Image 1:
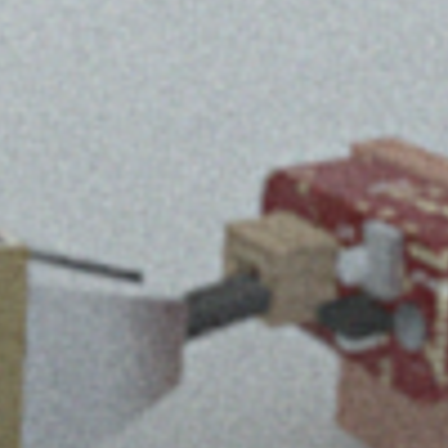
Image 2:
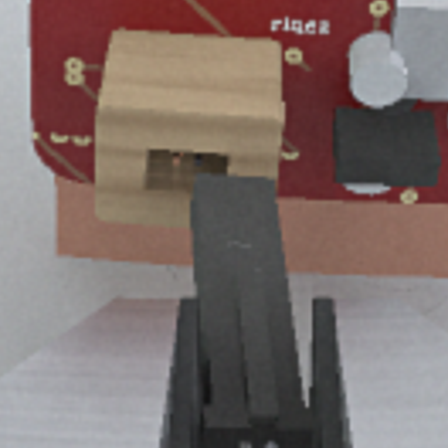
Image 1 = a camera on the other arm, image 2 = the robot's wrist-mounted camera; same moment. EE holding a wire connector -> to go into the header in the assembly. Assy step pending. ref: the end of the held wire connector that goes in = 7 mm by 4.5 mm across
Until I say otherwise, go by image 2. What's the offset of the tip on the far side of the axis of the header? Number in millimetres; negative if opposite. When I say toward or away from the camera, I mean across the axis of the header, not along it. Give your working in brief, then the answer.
Image 2: tip at (231, 190), header at (186, 172)
Image 1: tip at (258, 291), header at (248, 275)
Let g be the gap along the axis, d the offset away from image 2's camera, and s the offset to the right in image 2
s ≈ 4.1 mm
In image 2 it looks 1.3 mm out along the axis: 0.65 g + 0.76 d - 0.02 s = 1.3
In image 1 it looks 3.0 mm across the axis (down is positive): 0.91 d + 0.42 s = 3.0
Solving: g = 0.5 mm, d = 1.4 mm
Answer: 1.4
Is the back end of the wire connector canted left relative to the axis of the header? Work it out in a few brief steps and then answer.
Tip at (231, 190)
20 mm back along its center line: (248, 364)
If it were straight, that would be at (224, 352)
The difference has a component of 25.1 px right
At about 12.79 px/mm, that's 25.1 / 12.79 = 2.0 mm
Its back end leans asin(2.0 / 20) = 6° that way, so its tip points left
Answer: No
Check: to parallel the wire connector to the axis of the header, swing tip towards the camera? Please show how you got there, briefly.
Tip at (231, 190)
20 mm back along its center line: (248, 364)
If it were straight, that would be at (224, 352)
The difference has a component of 11.8 px away from the camera
At about 8.17 px/mm, that's 11.8 / 8.17 = 1.4 mm
Its back end leans asin(1.4 / 20) = 4° that way, so its tip points towards the camera
Answer: No
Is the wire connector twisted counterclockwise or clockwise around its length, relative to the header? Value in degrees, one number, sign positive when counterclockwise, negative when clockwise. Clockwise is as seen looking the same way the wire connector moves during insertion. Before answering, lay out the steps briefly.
Across its tip, its midline runs from (192, 188) to (269, 192)
Matched to the header, that would run from (192, 190) to (269, 190)
So it's rolled about 5° clockwise
Answer: -5
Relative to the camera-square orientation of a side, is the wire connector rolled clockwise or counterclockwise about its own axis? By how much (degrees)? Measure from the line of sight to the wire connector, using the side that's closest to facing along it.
Clockwise, 13°
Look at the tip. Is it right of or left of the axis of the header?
Right
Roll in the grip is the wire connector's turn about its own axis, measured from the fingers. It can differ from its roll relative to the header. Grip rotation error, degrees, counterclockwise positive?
-9°
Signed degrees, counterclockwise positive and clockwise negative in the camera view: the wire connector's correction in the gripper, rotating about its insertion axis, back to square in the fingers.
9°
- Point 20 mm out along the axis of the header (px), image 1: (140, 297)
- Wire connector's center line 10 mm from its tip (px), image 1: (208, 309)
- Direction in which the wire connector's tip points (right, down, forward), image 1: [0.85, -0.23, 0.48]
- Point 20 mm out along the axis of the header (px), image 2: (172, 332)
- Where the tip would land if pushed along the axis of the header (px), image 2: (231, 186)
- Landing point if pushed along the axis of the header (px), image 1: (261, 291)
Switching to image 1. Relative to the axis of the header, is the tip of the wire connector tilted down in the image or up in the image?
Up
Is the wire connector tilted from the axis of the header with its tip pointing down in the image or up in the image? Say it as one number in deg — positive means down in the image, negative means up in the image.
-6
